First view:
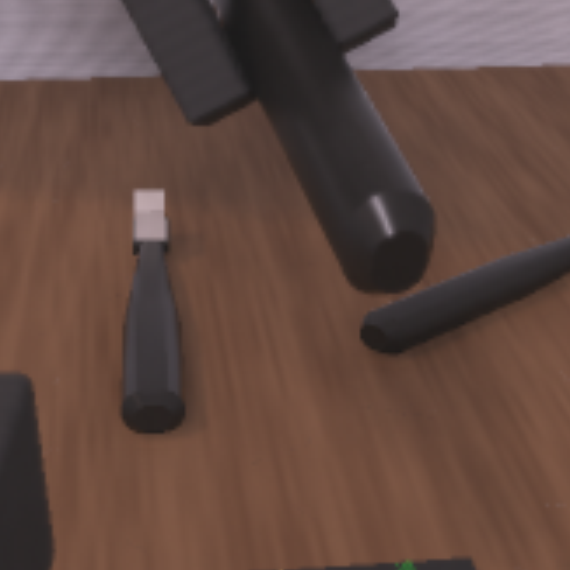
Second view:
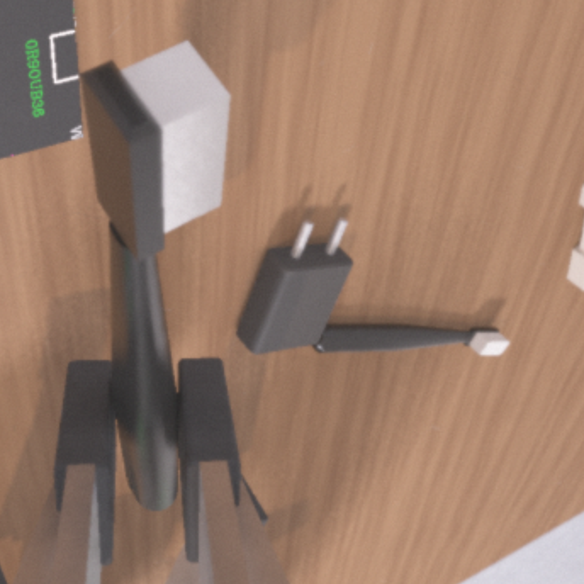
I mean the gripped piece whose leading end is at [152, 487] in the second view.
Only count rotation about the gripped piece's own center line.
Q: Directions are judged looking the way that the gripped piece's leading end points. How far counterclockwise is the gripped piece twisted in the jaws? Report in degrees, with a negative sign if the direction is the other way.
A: 29
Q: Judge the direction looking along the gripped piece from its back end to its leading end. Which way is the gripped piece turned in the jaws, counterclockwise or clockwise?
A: Counterclockwise
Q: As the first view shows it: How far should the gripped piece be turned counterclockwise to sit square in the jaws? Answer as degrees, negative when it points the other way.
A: 29
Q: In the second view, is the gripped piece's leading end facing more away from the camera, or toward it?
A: Away
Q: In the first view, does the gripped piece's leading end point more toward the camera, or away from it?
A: Toward
